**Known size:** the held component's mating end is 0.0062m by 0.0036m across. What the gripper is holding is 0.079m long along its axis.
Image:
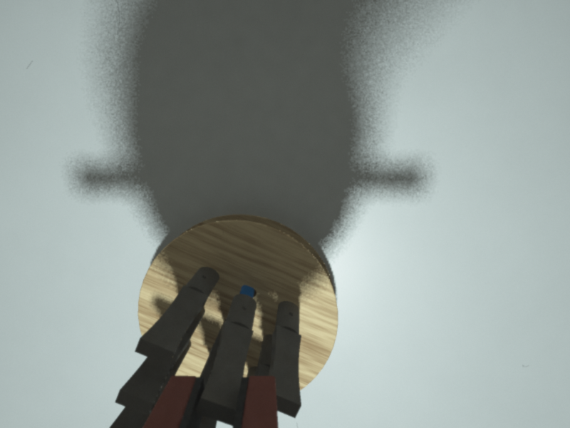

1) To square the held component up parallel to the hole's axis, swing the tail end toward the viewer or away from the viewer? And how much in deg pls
0 degrees
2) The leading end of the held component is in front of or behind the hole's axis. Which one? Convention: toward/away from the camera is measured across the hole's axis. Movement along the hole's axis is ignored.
in front
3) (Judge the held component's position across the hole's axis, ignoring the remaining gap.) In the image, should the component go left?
No
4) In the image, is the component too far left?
Yes
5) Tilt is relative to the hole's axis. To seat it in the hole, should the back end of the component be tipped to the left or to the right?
left
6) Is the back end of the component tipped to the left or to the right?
right
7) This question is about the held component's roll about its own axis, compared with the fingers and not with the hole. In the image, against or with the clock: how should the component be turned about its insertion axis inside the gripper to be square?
against the clock
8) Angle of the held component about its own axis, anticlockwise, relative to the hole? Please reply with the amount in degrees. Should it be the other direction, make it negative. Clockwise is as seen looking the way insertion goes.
1
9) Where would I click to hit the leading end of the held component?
[247, 289]
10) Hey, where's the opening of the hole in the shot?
[248, 291]
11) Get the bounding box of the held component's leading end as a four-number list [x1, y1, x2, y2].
[241, 284, 254, 294]
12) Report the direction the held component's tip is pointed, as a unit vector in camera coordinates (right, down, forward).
[0.00, -0.20, 0.98]
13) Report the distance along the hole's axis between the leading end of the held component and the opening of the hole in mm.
0.3 mm
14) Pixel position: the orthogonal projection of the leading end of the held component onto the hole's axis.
[248, 291]
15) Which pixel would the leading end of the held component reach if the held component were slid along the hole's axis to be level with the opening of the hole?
[247, 289]
